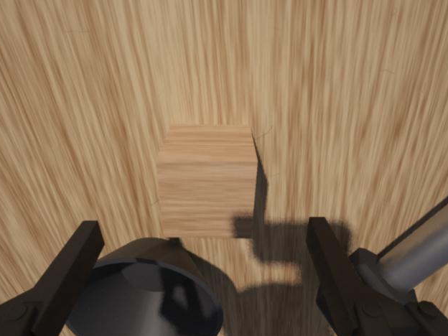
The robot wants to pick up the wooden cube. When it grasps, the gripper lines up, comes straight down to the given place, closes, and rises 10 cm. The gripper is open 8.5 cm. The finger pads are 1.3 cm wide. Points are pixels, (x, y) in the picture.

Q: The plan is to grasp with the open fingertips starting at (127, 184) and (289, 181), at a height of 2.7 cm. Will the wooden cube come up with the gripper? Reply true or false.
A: true
